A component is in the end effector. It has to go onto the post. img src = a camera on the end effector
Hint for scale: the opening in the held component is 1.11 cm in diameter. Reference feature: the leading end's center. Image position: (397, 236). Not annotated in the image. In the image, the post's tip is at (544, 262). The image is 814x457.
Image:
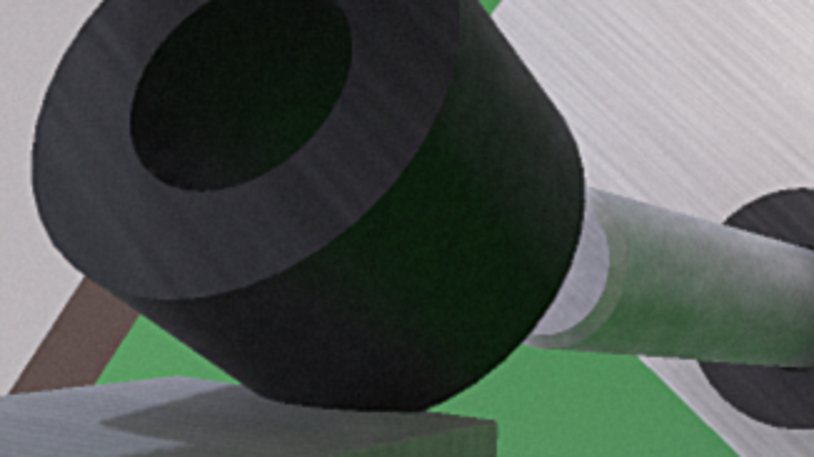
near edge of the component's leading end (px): (574, 267)

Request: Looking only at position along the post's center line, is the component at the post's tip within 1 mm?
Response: no
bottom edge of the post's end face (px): (531, 333)
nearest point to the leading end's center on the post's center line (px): (401, 237)
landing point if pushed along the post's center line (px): (540, 262)
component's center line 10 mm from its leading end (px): (294, 135)

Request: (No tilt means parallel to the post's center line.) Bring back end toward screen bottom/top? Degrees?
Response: Toward screen bottom, 22.1°

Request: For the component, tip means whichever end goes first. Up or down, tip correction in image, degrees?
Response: Up 22.1°
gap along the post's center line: 15.2 mm
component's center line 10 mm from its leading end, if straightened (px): (272, 214)
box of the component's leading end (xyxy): [217, 64, 588, 427]
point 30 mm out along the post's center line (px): (205, 202)
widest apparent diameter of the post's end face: 144 px
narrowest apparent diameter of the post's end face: 126 px

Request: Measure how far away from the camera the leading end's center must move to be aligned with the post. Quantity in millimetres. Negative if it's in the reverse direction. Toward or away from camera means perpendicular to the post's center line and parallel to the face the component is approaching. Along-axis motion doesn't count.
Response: -0.3

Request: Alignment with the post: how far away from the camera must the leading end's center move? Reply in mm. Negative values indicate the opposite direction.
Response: -0.3
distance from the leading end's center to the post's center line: 0.3 mm
